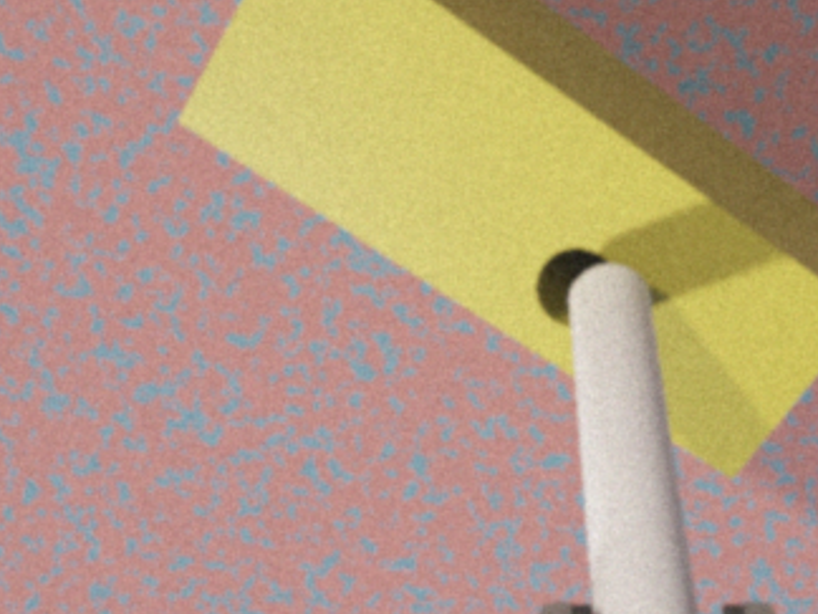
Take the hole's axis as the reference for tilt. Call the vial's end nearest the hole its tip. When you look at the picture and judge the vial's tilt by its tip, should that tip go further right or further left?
The tip should go further right.

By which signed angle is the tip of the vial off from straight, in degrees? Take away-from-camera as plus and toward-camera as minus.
-14°

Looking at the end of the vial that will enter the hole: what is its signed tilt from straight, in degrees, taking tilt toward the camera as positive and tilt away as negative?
14°

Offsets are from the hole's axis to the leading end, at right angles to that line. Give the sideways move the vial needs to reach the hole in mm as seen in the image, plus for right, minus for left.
-4.3 mm

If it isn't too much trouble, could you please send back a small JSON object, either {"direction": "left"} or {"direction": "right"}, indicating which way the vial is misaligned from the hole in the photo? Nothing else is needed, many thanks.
{"direction": "right"}
